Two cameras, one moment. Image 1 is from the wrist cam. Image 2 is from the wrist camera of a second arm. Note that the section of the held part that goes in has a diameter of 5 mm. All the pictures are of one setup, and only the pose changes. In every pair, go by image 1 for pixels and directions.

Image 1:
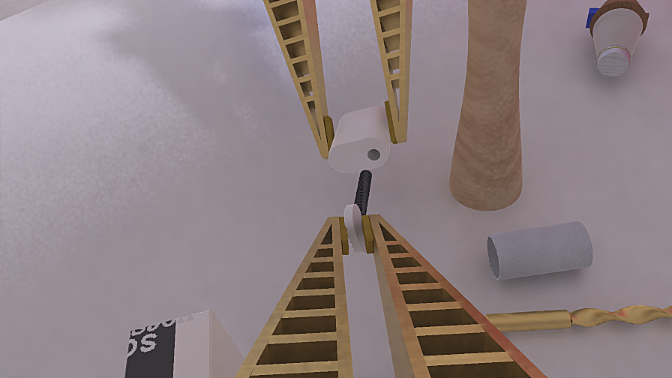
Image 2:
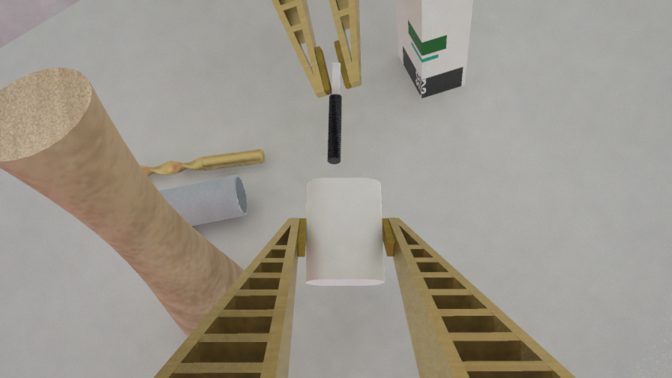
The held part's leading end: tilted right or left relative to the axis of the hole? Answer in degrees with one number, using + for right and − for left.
0
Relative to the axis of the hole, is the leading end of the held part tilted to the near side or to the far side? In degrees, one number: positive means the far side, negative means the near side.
-4
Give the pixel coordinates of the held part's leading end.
(366, 174)
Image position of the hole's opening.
(373, 154)

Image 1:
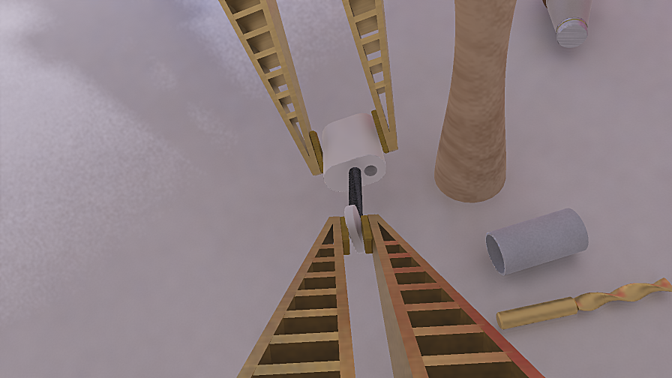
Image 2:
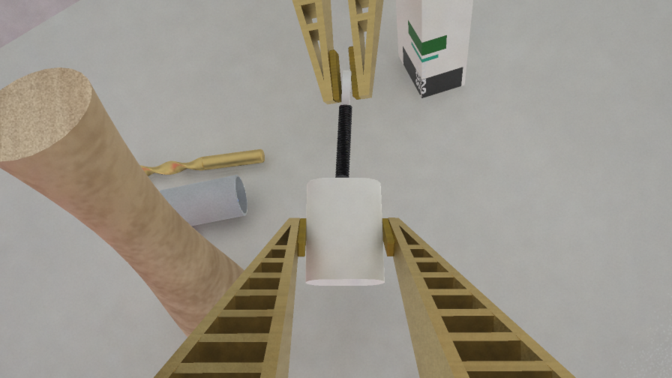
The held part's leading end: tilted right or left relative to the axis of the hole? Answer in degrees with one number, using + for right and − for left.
3
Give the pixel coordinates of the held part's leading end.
(354, 171)
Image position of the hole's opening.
(370, 170)

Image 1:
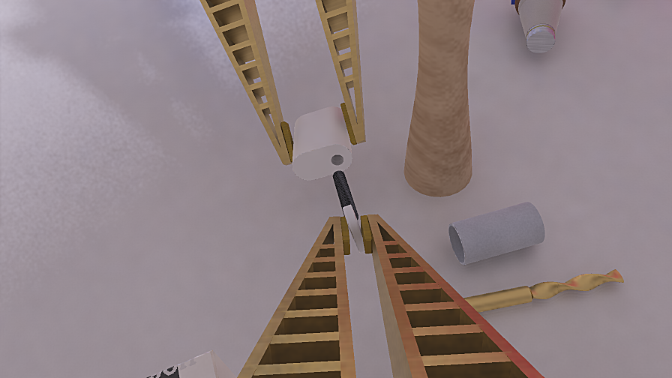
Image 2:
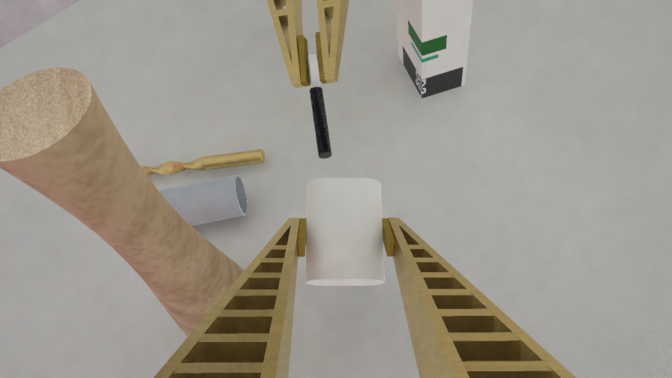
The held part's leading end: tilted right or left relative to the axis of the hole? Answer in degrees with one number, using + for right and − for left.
-7
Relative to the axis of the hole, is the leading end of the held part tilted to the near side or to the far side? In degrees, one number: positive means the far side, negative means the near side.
1
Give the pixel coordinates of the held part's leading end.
(338, 175)
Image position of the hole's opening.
(337, 160)
